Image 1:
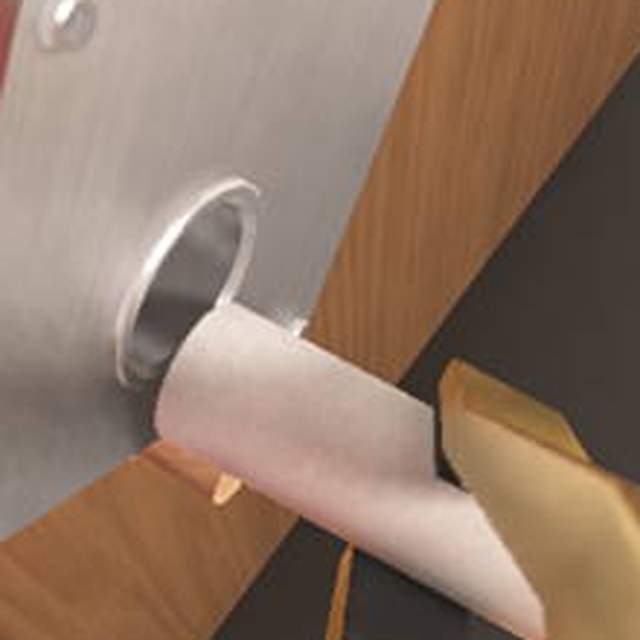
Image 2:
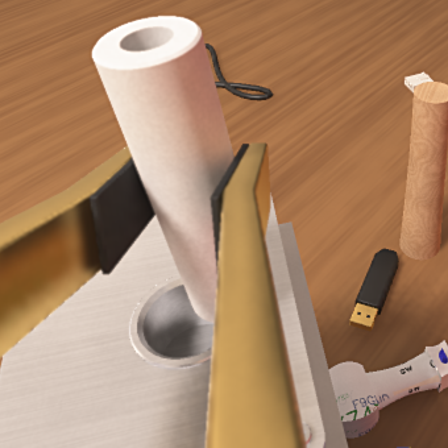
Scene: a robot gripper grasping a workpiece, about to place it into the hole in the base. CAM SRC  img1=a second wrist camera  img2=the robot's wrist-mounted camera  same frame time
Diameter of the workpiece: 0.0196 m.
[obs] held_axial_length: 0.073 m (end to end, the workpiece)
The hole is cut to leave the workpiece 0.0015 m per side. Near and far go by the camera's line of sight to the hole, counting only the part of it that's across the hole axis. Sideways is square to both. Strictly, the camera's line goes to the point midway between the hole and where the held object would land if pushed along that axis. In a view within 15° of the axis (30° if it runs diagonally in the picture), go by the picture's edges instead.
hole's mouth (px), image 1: (195, 290)
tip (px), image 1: (201, 371)
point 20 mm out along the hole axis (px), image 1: (330, 375)
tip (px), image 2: (229, 290)
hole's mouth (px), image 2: (187, 314)
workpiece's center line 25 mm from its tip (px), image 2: (207, 222)
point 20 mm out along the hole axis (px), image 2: (172, 263)
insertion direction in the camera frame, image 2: [0.01, 0.79, 0.61]
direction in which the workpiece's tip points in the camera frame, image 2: [0.08, 0.79, 0.61]
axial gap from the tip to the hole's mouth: 3 mm
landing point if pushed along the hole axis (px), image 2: (231, 298)
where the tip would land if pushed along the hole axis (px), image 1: (180, 358)

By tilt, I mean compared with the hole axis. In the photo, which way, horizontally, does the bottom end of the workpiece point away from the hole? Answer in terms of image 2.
Right

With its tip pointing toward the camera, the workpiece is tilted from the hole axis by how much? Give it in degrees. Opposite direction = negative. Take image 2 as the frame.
+1.7

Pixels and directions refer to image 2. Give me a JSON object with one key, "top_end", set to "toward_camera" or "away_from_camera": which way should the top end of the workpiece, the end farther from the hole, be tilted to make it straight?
{"top_end": "toward_camera"}

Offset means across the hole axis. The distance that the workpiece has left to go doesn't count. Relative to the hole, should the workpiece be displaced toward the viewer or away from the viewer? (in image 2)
Toward the viewer

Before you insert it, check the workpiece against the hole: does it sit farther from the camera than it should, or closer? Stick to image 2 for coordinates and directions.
Farther

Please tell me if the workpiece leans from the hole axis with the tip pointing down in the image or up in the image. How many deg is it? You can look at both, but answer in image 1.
down, 3.8°

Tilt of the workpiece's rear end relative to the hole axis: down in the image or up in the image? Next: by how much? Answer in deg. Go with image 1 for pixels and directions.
up, 3.8°
